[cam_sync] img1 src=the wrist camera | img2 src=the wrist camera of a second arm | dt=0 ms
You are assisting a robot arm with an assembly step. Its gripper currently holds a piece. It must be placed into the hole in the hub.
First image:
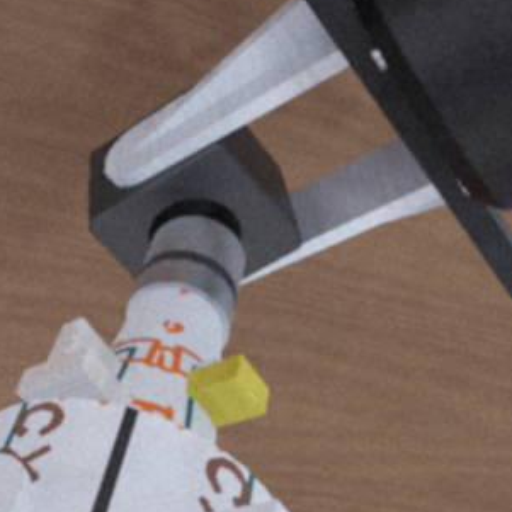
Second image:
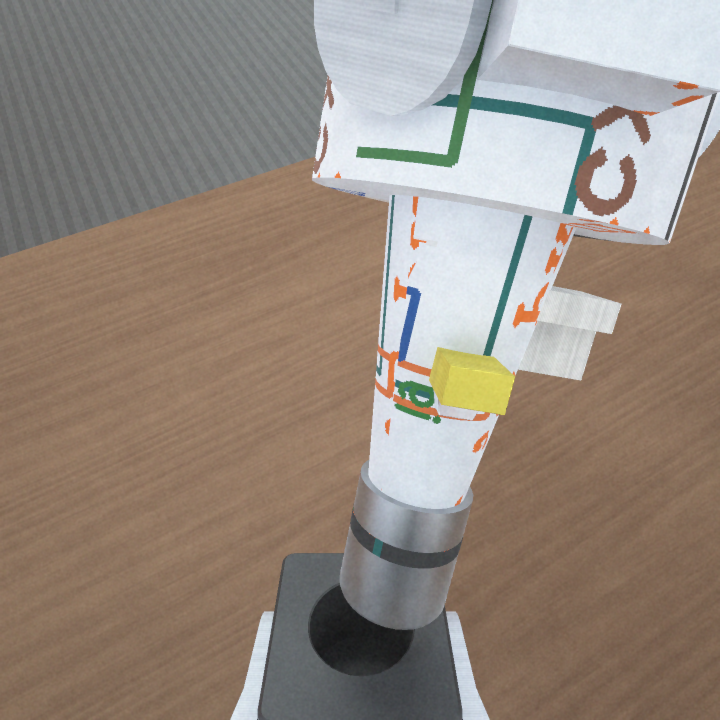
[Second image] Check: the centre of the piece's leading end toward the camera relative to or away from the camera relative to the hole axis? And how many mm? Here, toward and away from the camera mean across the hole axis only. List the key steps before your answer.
The second image: tip at (391, 589), hole at (361, 622)
The first image: tip at (198, 252), hole at (194, 236)
Let g be the gap along the axis, d the offset away from the second image's camera, and s the offset to the right in the second image
s ≈ 5.2 mm
In the second image it looks 5.0 mm out along the axis: 0.59 g + 0.81 d - 0.03 s = 5.0
In the first image it looks 0.2 mm across the axis (right is positive): -0.91 d - 0.42 s = 0.2
Solving: g = 12.3 mm, d = -2.6 mm
Answer: Toward, 2.6 mm
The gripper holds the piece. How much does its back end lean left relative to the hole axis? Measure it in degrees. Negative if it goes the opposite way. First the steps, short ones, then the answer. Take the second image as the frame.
Tip at (391, 589)
50 mm back along its center line: (458, 303)
If it were straight, that would be at (402, 318)
The difference has a component of 63.1 px right
At about 7.38 px/mm, that's 63.1 / 7.38 = 8.6 mm
Its back end leans asin(8.6 / 50) = 10° that way, so its tip points left
Answer: -10
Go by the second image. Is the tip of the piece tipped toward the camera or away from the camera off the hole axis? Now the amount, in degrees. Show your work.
If it were straight, the piece would be seen about 39° from end-on
It's seen about 52° from end-on
Its back end leans 52 - 39 = 13° away from the camera, so its tip points toward the camera
Answer: Toward, 13°
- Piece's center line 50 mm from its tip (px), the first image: (138, 450)
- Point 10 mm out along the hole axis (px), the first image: (199, 267)
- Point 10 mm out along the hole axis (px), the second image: (361, 585)
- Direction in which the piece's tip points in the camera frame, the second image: [-0.18, 0.95, 0.26]
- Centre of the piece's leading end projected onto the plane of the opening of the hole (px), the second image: (389, 637)
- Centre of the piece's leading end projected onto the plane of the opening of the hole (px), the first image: (192, 214)
